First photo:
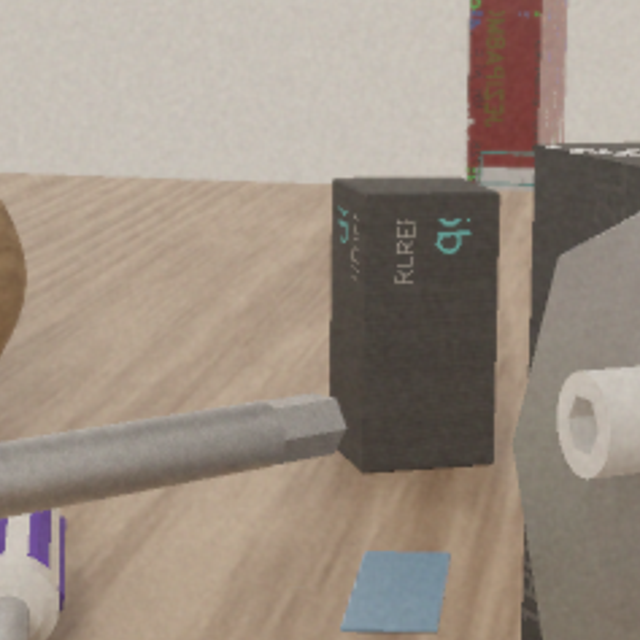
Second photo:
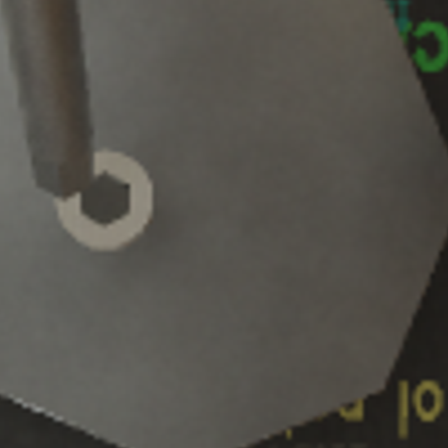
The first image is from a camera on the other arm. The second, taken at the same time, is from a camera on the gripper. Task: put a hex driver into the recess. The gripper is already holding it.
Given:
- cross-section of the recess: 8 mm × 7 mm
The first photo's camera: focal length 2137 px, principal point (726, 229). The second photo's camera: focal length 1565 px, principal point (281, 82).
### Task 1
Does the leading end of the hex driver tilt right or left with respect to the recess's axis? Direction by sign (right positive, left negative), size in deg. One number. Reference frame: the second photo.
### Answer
+1
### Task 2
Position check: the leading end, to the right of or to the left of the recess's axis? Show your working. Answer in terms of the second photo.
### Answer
Leading end at (65, 173), recess at (104, 198)
Gap along the axis ≈ 34.8 mm
Pushed straight in, it lands at (80, 198)
Its miss has a component of 24.8 px left
Scale that way ≈ 7.13 px/mm
Offset = 24.8 / 7.13 = 3.5 mm
=> left
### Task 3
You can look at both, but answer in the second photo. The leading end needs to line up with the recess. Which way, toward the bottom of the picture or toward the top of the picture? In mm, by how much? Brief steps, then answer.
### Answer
Leading end at (65, 173), recess at (104, 198)
Gap along the axis ≈ 34.8 mm
Pushed straight in, it lands at (80, 198)
Its miss has a component of 0.7 px toward the top of the picture
Scale that way ≈ 7.08 px/mm
Offset = 0.7 / 7.08 = 0.1 mm
=> down, 0.1 mm
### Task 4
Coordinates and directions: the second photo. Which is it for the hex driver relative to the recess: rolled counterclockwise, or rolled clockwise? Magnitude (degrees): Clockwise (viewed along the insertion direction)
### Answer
0°
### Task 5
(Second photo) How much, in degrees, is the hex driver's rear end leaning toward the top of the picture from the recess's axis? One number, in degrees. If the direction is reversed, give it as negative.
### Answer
+21
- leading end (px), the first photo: (326, 423)
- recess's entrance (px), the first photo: (583, 425)
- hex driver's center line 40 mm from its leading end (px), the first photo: (39, 473)
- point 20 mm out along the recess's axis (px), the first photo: (440, 439)
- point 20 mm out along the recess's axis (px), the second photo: (99, 185)
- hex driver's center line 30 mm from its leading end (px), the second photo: (45, 42)
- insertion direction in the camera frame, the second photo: [-0.08, 0.16, 0.98]
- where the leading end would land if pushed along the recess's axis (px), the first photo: (584, 398)
